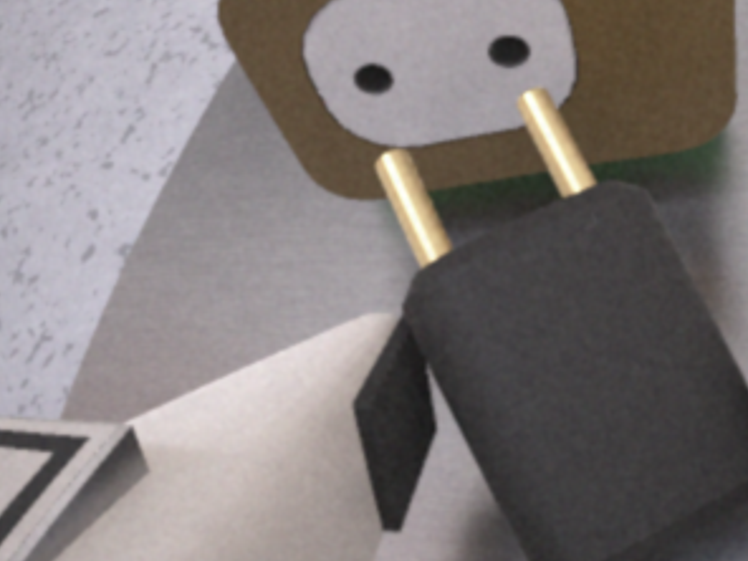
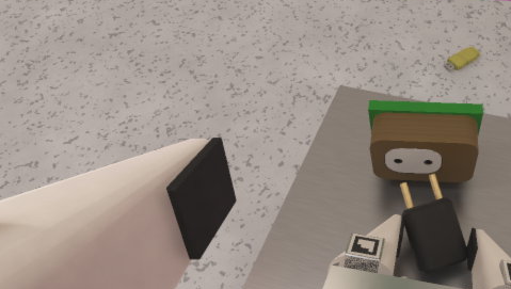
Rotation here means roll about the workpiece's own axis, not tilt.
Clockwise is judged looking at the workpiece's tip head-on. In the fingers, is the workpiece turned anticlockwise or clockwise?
Anticlockwise
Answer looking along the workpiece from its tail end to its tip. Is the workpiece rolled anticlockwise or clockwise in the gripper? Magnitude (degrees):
11° clockwise
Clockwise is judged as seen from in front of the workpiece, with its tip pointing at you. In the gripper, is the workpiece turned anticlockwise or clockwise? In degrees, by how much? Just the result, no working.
11° anticlockwise
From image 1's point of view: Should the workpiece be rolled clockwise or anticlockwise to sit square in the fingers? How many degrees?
11° anticlockwise
